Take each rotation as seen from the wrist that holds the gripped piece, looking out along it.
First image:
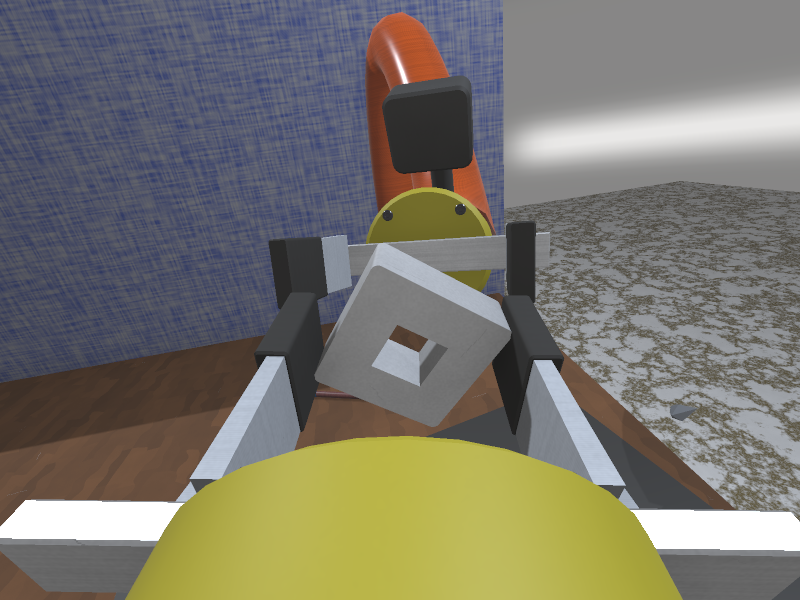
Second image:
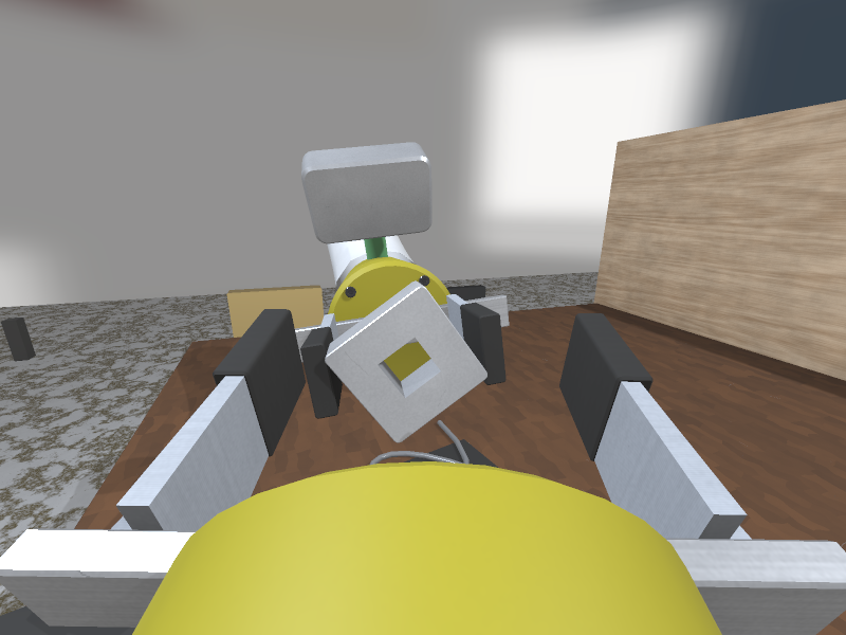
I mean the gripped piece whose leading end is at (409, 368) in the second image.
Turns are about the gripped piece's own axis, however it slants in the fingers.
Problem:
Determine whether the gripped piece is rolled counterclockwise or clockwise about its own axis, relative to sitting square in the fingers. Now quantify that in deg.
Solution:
28° clockwise

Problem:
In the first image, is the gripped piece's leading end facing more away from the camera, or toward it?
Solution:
Away

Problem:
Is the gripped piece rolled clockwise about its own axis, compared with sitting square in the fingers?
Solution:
Yes
